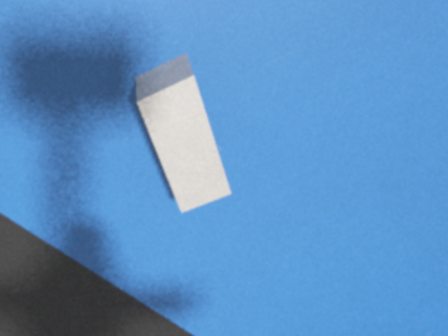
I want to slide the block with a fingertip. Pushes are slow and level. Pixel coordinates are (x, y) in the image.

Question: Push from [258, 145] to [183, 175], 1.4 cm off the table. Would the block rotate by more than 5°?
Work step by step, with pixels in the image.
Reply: In the image, it goes mostly left.
The center of mass is at [183, 136].
The push's line passes below the center of mass.
Pushing left, below the center of mass, turns it clockwise.
Answer: Yes
